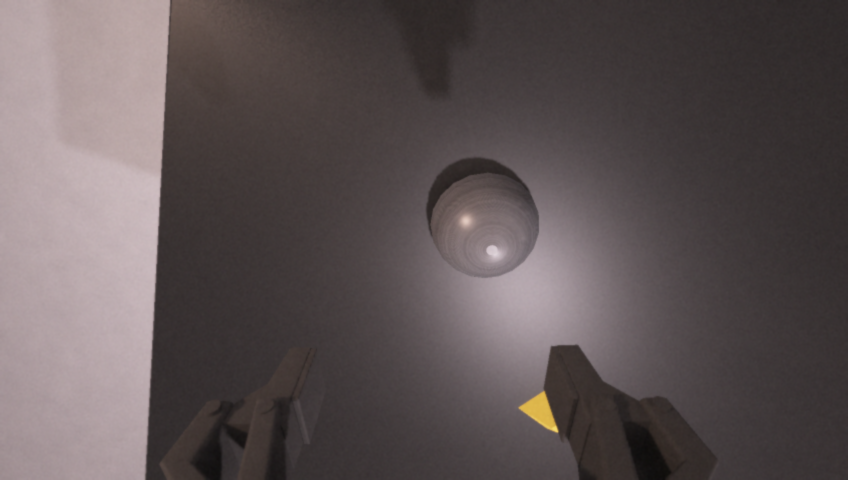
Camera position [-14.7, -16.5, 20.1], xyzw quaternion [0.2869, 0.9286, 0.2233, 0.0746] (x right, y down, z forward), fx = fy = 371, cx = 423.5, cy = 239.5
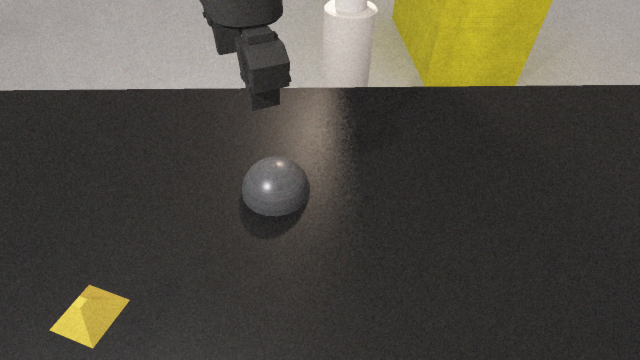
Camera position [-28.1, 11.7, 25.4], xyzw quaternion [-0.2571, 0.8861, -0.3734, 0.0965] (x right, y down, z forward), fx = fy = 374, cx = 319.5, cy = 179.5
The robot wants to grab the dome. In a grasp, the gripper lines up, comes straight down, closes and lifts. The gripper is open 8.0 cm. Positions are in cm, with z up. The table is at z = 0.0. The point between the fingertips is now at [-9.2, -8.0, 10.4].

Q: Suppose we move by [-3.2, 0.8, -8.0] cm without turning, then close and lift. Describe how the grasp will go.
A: It slips out of the fingers as they lift.
